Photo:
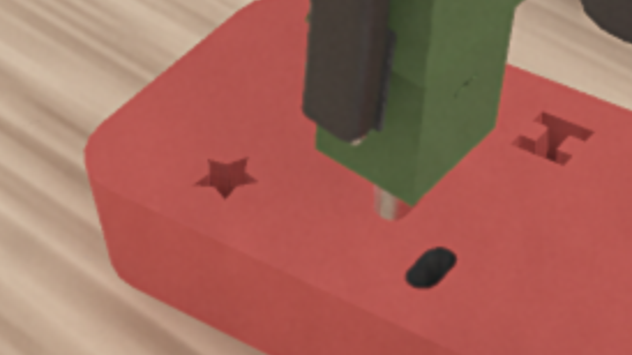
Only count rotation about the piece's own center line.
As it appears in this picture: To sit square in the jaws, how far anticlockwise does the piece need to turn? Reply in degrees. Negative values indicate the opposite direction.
-1

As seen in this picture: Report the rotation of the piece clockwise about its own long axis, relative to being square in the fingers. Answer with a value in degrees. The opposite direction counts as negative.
-1

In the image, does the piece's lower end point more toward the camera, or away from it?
Away
